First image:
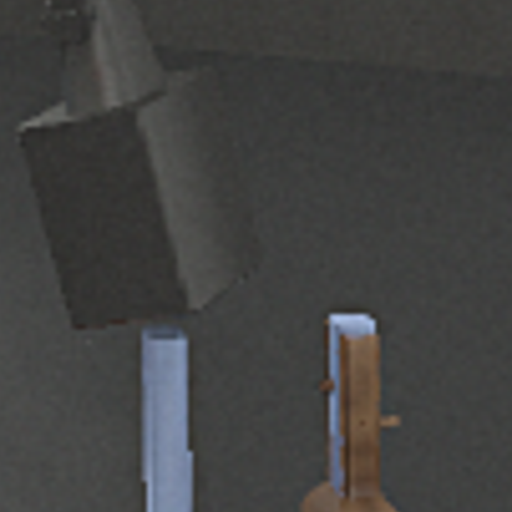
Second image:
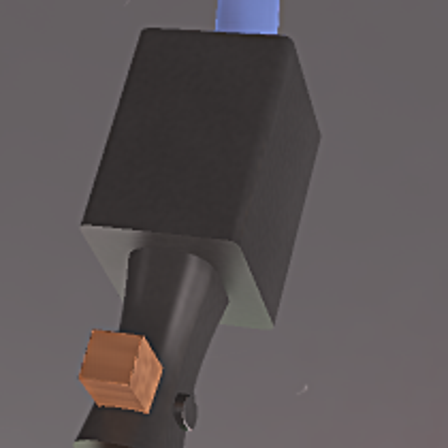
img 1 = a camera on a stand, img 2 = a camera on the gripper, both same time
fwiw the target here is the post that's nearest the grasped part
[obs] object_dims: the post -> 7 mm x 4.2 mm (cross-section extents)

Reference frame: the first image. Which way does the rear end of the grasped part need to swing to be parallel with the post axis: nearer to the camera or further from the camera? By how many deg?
further, 1°
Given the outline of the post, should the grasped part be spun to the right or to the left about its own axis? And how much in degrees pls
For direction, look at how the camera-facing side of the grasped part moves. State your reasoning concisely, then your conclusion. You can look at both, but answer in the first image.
Across its leading end, its midline runs from (108, 303) to (232, 287)
Matched to the post, that would run from (100, 316) to (238, 275)
So it's rolled about 39° to the left
Answer: right, 39°
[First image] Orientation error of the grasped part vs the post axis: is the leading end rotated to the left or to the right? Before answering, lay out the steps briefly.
Leading end at (169, 295)
30 mm back along its center line: (97, 24)
If it were straight, that would be at (163, 15)
The difference has a component of 65.8 px to the left
At about 9.63 px/mm, that's 65.8 / 9.63 = 6.8 mm
Its rear end leans asin(6.8 / 30) = 13° that way, so its leading end points to the right
Answer: right
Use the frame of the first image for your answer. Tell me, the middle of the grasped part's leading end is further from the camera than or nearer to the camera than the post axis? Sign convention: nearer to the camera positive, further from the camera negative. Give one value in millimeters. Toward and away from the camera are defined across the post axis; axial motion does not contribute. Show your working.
The first image: leading end at (169, 295), post at (163, 332)
The second image: leading end at (233, 83), post at (242, 70)
Let g be the gap along the axis, d the offset away from the first image's camera, and s the offset to the right in the first image
s ≈ 0.7 mm
In the first image it looks 3.9 mm out along the axis: 0.98 g + 0.22 d = 3.9
In the second image it looks -0.8 mm across the axis (right is positive): -0.67 d + 0.74 s = -0.8
Solving: g = 3.5 mm, d = 2.0 mm
Answer: -2.0
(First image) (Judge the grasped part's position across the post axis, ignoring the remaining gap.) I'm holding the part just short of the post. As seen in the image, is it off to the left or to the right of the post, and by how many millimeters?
To the right, 0.7 mm
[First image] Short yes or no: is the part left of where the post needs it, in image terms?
No
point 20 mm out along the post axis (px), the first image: (159, 146)
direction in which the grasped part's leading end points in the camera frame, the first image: [0.23, 0.94, 0.24]
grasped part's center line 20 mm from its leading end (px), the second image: (184, 259)
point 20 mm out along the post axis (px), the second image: (228, 228)
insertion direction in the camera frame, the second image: [0.12, -0.83, 0.55]
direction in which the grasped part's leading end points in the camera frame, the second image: [0.27, -0.89, 0.38]
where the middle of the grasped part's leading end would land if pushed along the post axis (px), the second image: (236, 57)
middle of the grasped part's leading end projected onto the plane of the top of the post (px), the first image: (170, 328)
